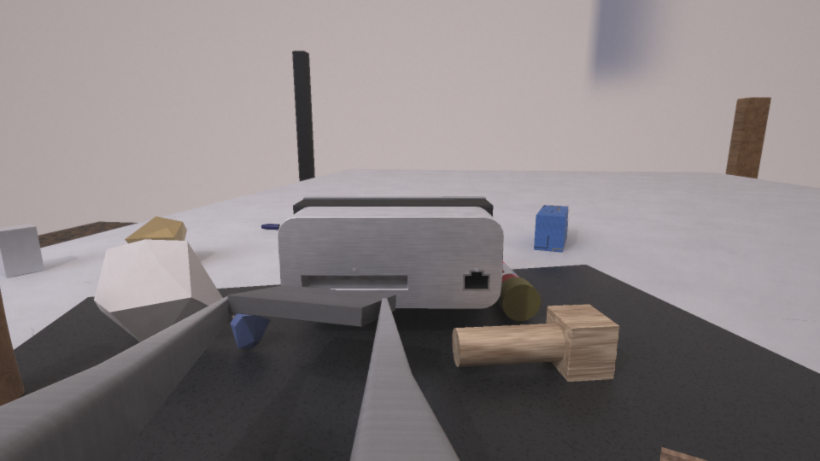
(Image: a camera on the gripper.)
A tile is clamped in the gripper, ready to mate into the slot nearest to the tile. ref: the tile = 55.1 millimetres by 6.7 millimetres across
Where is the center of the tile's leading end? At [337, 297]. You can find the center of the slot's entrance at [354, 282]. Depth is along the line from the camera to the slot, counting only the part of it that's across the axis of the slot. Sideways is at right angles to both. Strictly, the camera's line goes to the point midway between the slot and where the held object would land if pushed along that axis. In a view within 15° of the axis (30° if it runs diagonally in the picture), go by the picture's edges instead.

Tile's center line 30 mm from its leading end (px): [304, 306]
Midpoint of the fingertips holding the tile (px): [308, 305]
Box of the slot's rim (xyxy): [301, 275, 407, 289]
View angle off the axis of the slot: 20°
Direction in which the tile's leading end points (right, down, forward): [0.28, 0.02, 0.96]
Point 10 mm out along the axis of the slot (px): [352, 288]
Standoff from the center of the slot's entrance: 33.1 mm
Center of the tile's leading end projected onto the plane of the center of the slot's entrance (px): [347, 274]

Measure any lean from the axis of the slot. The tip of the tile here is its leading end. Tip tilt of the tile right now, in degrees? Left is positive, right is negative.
-20°

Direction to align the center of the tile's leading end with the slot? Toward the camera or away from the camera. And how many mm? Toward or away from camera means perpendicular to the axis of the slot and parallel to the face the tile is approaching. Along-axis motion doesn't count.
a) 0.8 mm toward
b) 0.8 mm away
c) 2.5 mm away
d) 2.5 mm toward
c

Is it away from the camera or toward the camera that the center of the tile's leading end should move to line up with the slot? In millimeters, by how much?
Away, 2.5 mm

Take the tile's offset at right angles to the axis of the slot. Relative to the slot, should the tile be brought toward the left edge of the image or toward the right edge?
It should be brought toward the right edge.

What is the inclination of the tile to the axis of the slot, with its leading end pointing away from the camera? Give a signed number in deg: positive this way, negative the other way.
+6

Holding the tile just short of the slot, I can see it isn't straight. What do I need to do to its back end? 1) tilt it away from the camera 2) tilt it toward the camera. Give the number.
1
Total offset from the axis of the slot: 5.4 mm
